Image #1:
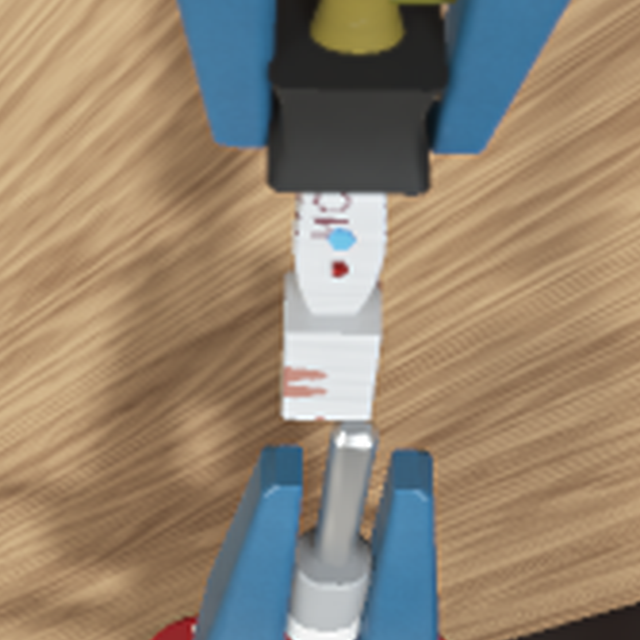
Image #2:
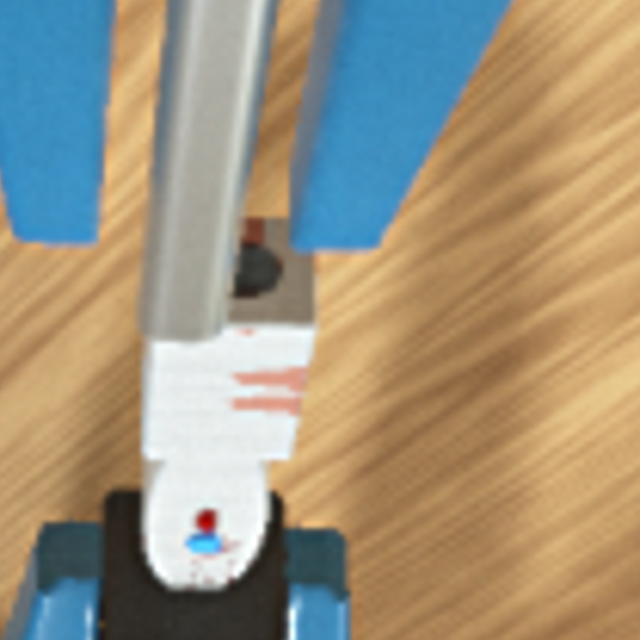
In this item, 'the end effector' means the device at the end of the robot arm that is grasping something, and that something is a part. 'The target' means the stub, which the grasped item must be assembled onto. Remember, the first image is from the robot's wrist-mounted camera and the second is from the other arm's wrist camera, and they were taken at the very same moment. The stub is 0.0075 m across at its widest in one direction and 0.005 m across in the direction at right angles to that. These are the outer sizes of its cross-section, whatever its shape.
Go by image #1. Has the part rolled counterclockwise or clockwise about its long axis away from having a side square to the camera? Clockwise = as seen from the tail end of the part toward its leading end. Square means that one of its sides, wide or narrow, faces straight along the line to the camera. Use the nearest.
Counterclockwise
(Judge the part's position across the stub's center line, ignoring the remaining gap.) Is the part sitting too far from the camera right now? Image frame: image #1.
Yes
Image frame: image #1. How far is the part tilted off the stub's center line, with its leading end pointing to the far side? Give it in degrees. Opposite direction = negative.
-2
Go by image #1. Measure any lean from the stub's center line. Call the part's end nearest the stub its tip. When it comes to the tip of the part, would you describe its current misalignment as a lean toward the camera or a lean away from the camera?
Toward
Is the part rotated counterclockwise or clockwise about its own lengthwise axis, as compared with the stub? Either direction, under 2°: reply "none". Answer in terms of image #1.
none
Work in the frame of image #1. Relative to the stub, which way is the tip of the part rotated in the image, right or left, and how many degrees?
Right, 2 degrees
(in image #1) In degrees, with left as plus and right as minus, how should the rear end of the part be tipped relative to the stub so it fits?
-2°
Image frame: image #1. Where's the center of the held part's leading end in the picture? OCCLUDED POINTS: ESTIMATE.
(325, 390)
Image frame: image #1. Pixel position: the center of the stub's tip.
(356, 428)
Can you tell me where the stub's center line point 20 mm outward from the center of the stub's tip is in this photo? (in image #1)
(369, 355)
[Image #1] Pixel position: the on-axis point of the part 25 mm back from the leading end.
(334, 288)
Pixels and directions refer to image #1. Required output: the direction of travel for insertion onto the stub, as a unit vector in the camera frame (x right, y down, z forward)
[-0.02, 0.52, 0.85]
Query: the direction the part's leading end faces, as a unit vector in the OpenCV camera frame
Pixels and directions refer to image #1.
[0.00, 0.56, 0.83]
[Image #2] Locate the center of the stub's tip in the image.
(179, 326)
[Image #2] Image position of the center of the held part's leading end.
(234, 269)
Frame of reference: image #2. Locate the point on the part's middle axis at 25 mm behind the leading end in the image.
(214, 424)
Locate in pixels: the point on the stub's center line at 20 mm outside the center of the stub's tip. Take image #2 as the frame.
(162, 459)
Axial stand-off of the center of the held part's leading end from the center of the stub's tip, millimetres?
0.5 mm
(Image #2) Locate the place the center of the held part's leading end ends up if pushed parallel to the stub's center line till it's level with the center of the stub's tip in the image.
(235, 265)
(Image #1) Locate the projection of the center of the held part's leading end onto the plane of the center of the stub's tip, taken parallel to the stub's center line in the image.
(325, 392)
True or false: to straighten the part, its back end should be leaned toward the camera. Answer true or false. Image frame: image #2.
true
